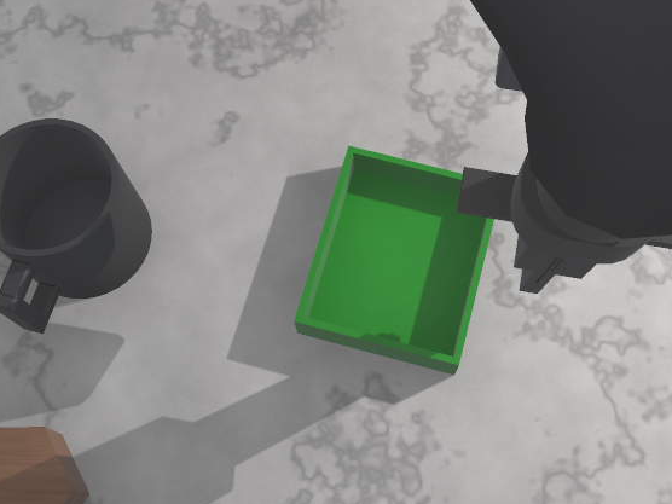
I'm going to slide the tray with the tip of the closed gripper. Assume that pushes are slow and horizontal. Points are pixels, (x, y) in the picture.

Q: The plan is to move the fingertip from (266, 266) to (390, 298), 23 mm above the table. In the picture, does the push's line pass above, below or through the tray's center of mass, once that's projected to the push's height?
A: Below it

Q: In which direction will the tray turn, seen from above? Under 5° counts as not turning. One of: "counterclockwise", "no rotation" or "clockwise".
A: counterclockwise
